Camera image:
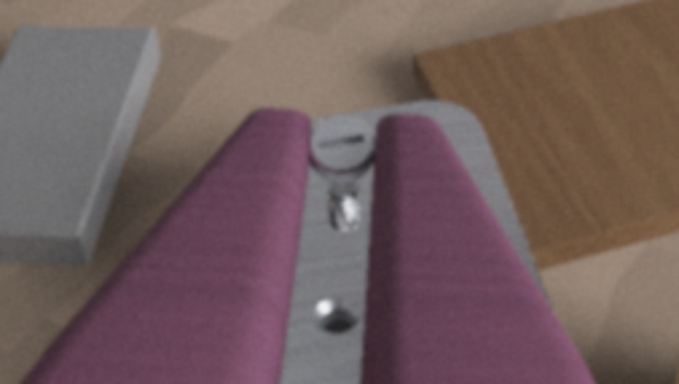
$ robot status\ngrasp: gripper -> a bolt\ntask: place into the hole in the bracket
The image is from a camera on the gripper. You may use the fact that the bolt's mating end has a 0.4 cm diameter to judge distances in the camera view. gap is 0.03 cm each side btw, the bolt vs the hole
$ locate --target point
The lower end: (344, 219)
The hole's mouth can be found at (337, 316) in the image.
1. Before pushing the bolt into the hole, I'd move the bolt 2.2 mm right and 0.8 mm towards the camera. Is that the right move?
Not yet. That move goes the wrong way. Tilt the bolt's top 24° away from the camera, pivoting on its lower end. Shift the bolt 2.2 mm left and 0.8 mm towards the camera. Then slide it straight in.
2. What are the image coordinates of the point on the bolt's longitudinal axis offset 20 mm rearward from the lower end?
(341, 157)
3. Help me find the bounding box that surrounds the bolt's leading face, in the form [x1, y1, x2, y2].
[328, 204, 359, 233]
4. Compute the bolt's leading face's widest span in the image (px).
31 px
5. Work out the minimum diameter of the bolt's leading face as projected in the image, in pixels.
29 px
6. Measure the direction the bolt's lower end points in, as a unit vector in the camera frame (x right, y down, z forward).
[-0.05, 0.43, 0.90]
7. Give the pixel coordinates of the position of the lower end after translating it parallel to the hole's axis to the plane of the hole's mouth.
(352, 309)
